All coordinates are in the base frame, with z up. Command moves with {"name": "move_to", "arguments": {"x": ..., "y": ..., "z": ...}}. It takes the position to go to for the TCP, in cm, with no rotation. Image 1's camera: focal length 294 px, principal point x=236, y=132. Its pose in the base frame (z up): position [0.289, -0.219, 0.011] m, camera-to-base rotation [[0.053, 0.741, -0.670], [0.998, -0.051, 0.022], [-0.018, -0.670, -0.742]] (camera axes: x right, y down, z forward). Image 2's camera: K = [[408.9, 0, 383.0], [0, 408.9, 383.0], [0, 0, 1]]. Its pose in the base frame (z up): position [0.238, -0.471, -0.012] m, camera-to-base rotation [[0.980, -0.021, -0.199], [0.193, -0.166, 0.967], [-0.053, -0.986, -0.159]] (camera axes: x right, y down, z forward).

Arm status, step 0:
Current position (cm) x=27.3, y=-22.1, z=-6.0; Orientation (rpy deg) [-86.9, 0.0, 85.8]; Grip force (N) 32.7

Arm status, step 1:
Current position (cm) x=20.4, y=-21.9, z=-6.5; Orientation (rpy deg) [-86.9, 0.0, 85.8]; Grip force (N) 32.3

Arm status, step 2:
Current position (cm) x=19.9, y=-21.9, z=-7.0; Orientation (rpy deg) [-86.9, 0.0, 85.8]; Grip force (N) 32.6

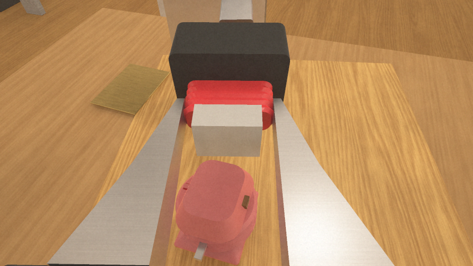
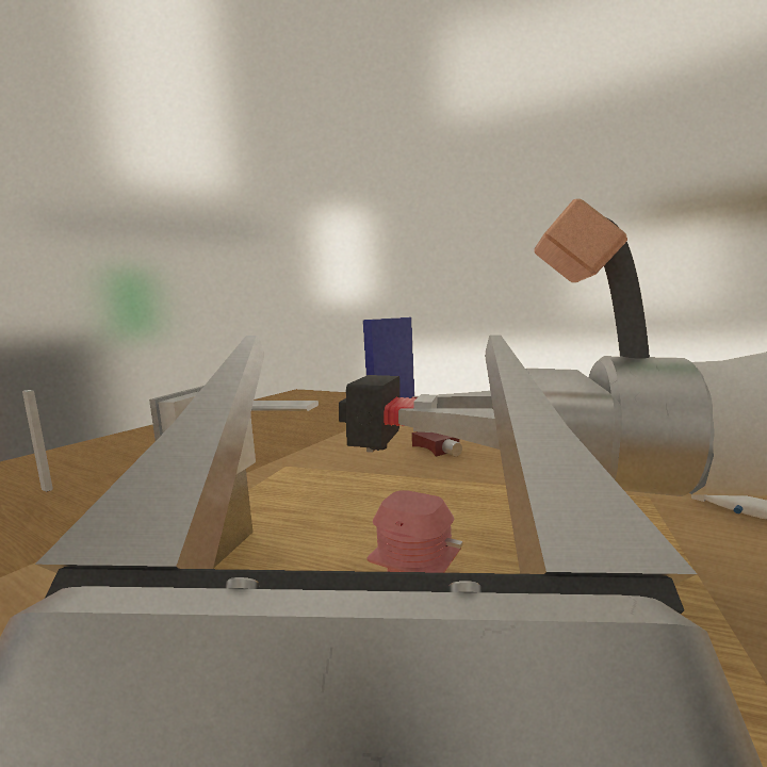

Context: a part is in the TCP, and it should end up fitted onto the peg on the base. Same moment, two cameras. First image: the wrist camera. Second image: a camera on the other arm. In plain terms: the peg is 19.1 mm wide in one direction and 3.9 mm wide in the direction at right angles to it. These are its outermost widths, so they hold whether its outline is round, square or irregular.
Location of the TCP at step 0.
x=27.3, y=-22.1, z=-6.0
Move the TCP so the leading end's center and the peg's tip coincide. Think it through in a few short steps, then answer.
Now at x=19.9, y=-21.9, z=-7.0
Move by x=-2.5, y=0.3, z=0.1
x: 19.9 - 2.5 = 17.4
y: -21.9 + 0.3 = -21.6
z: -7.0 + 0.1 = -6.9
Final answer: {"name": "move_to", "arguments": {"x": 17.4, "y": -21.6, "z": -6.9}}
